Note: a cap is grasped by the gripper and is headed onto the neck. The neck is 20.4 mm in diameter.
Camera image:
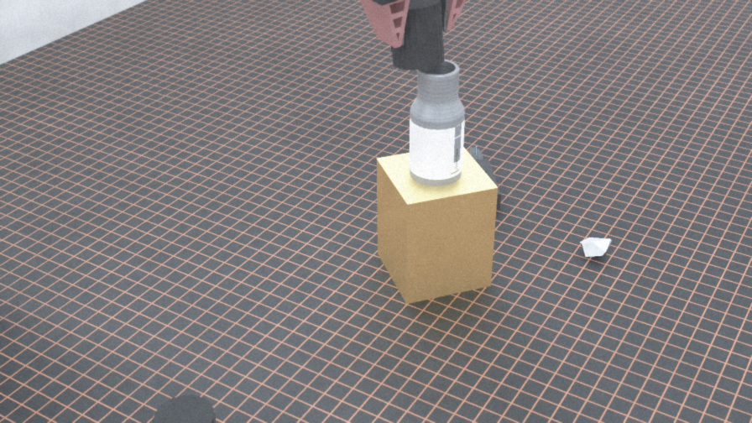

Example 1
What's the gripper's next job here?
Tilt the cap's rear end 5 deg to the right and 5 deg nearer to the camera, pivoting on its lower end. Shift the cap 0.99 cm to the right. Then push it straight on.

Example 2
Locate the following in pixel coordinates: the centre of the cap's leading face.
(418, 61)

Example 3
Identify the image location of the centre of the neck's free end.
(438, 67)

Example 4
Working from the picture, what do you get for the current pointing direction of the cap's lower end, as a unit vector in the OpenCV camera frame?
[0.10, 0.88, 0.46]

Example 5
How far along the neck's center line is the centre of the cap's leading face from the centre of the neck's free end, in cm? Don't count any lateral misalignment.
0.29 cm

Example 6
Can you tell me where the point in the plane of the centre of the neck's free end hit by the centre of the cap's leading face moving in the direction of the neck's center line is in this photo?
(418, 66)

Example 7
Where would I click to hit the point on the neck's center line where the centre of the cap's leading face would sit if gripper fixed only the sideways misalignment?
(438, 61)
